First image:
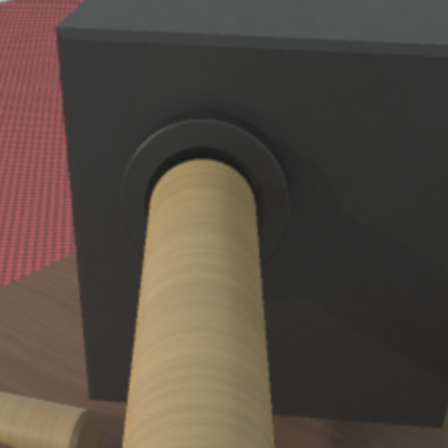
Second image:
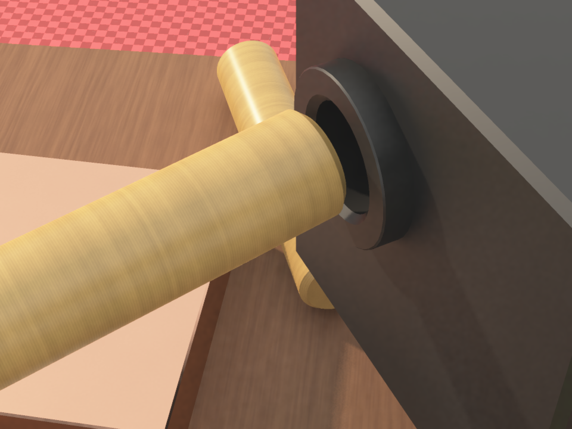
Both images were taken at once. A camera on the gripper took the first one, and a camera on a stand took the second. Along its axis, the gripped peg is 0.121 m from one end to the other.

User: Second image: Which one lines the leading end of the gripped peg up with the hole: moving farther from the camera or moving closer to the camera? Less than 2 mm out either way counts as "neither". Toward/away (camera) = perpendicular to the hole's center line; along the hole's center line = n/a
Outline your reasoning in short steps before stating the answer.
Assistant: The second image: tip at (318, 159), hole at (335, 160)
The first image: tip at (202, 207), hole at (204, 209)
Let g be the gap along the axis, d the offset away from the second image's camera, and s the offset downward in the second image
s ≈ -1.4 mm
In the second image it looks 3.4 mm out along the axis: 0.93 g + 0.36 d = 3.4
In the first image it looks -0.2 mm out along the axis: 0.39 g + 0.79 d + 0.47 s = -0.2
Solving: g = 4.2 mm, d = -1.5 mm
Final answer: neither
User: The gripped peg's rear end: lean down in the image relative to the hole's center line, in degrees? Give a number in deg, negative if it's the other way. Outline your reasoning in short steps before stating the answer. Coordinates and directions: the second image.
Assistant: Tip at (318, 159)
50 mm back along its center line: (108, 263)
If it were straight, that would be at (95, 234)
The difference has a component of 31.4 px down in the image
At about 5.03 px/mm, that's 31.4 / 5.03 = 6.2 mm
Its rear end leans asin(6.2 / 50) = 7° that way, so its tip points up in the image
Final answer: +7
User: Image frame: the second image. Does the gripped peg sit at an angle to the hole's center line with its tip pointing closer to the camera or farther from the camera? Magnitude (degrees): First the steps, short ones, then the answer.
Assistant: If it were straight, the gripped peg would be seen about 70° from end-on
It's seen about 69° from end-on
Its rear end leans 70 - 69 = 1° closer to the camera, so its tip points farther from the camera
Final answer: farther, 1 degree
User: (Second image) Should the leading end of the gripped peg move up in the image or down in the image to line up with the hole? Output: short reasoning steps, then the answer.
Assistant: Tip at (318, 159), hole at (335, 160)
Gap along the axis ≈ 4.2 mm
Pushed straight in, it lands at (336, 153)
Its miss has a component of 6.6 px up in the image
Scale that way ≈ 4.64 px/mm
Offset = 6.6 / 4.64 = 1.4 mm
Final answer: down
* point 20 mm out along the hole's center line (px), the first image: (194, 244)
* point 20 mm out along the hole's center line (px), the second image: (251, 188)
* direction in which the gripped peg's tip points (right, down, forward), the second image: [0.84, -0.43, 0.32]
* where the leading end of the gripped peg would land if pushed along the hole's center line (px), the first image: (204, 200)
